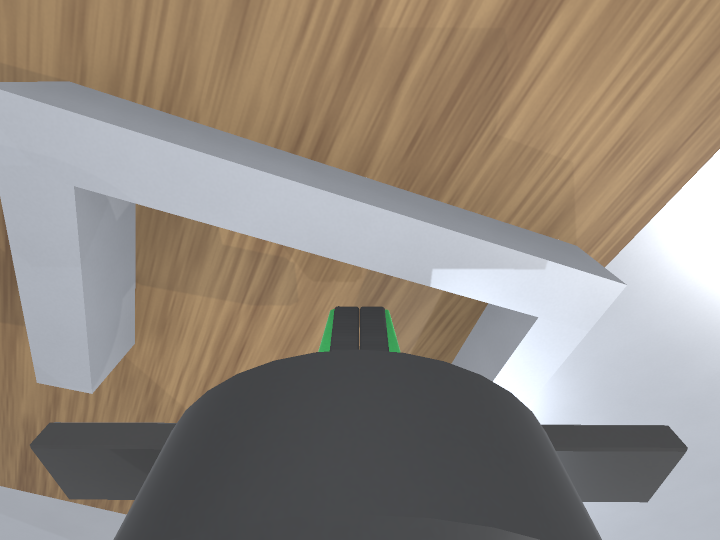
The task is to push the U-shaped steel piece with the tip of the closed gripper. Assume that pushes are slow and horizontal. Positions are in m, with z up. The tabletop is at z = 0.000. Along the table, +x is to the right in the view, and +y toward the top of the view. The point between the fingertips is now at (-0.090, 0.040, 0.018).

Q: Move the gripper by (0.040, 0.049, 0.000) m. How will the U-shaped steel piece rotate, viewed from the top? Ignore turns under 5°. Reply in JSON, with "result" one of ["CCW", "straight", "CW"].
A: {"result": "CCW"}
